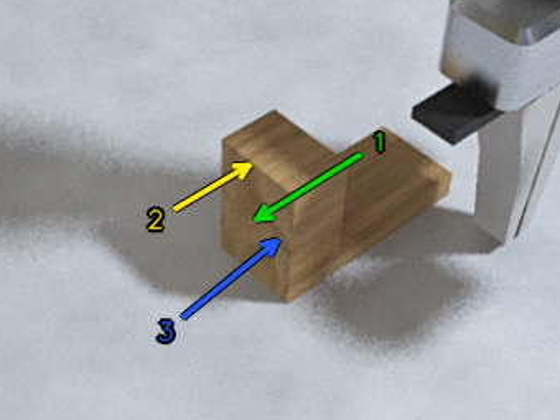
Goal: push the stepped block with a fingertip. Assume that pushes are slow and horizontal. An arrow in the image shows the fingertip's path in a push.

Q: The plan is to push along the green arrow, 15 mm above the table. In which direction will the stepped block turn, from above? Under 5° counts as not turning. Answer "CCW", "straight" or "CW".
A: CCW

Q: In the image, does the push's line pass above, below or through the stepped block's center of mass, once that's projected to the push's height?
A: Above it

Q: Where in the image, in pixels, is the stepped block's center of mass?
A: (310, 203)

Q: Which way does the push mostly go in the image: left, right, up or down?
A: left

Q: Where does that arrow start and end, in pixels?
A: From (359, 155) to (257, 218)
